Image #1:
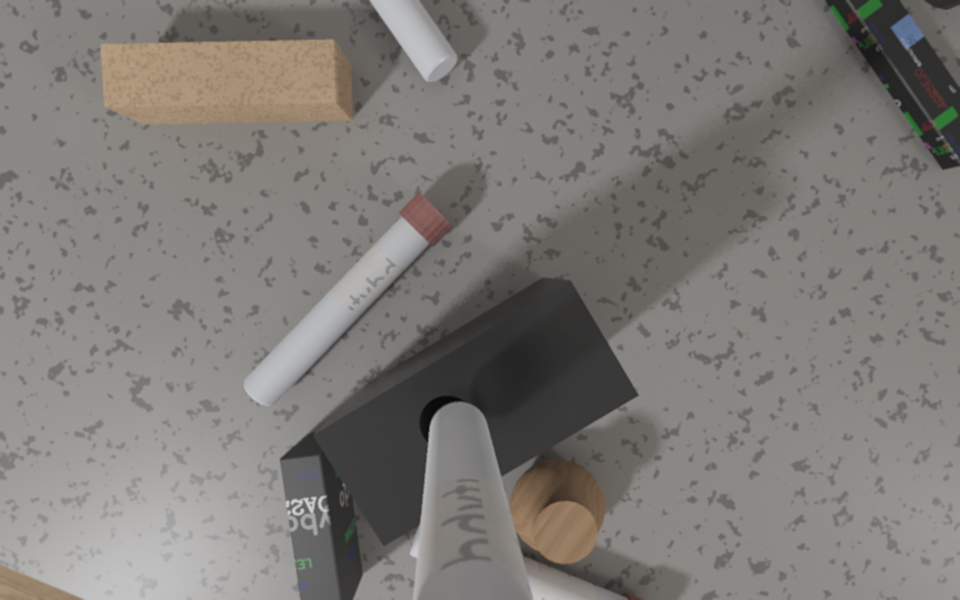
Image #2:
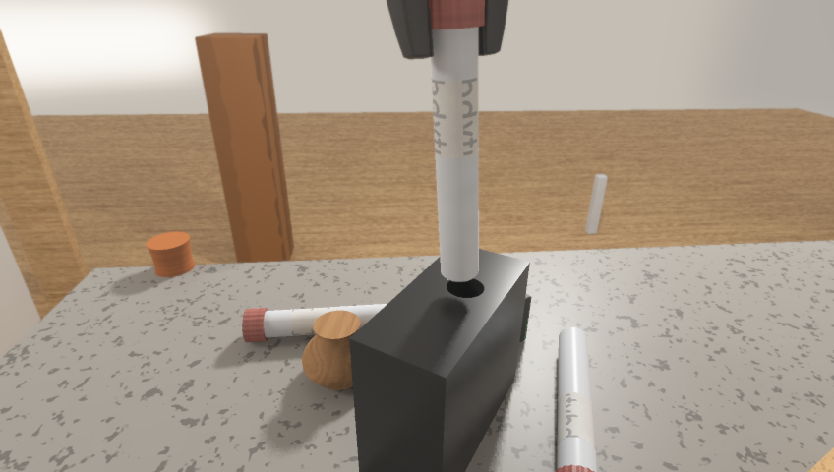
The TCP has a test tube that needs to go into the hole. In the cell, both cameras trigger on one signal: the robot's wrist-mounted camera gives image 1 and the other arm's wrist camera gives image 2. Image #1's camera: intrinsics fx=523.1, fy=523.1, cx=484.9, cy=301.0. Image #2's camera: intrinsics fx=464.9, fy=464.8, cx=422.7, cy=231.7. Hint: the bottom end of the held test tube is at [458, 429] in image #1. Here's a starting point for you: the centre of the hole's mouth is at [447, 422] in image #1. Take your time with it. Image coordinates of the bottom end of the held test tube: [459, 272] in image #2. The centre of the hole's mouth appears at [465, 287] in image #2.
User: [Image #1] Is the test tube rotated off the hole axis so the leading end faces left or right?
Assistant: Left

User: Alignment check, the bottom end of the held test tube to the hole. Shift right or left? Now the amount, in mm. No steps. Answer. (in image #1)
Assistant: 3.9 mm left

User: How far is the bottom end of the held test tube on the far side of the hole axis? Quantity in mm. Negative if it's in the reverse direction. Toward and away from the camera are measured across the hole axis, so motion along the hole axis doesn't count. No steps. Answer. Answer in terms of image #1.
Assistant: -1.7

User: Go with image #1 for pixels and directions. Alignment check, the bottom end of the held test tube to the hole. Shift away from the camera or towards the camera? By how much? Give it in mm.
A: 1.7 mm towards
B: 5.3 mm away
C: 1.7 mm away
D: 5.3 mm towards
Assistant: C
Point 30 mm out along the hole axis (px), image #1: [438, 456]
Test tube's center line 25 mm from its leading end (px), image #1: [461, 460]
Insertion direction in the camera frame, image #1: [0.00, -0.06, 1.00]
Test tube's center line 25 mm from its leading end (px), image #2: [458, 223]
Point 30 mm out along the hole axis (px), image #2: [468, 229]
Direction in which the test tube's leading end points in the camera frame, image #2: [0.06, 0.88, 0.47]
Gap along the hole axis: 9.6 mm
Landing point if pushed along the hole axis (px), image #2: [458, 290]
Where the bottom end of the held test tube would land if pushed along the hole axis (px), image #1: [460, 420]

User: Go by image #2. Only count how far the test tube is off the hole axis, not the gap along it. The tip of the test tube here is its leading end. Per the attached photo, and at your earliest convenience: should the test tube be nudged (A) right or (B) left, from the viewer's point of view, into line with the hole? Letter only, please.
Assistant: A

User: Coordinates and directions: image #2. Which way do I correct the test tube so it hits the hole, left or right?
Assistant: right
